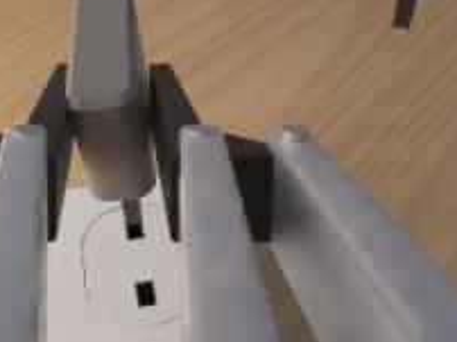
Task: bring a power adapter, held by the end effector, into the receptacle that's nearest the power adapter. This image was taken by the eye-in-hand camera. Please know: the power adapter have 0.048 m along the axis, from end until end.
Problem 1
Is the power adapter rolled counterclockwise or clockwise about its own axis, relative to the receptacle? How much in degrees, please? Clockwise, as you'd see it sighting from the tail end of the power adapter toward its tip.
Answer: Clockwise, 7 degrees
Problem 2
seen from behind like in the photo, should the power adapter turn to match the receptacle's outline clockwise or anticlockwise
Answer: anticlockwise
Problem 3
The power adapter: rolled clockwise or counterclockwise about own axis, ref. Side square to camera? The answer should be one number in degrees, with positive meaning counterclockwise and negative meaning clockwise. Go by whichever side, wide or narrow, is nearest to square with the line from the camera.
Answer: -8
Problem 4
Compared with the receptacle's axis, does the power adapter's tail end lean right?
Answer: No
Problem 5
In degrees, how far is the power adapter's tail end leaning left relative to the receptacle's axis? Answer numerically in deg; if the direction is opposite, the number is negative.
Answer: 5
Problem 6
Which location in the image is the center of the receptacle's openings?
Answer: (139, 259)
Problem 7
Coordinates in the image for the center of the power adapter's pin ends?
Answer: (133, 181)
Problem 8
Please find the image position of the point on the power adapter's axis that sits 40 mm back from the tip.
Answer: (106, 64)
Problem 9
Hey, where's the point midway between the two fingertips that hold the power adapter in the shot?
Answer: (113, 91)
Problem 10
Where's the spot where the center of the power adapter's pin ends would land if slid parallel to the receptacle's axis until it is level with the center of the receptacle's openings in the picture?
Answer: (139, 259)
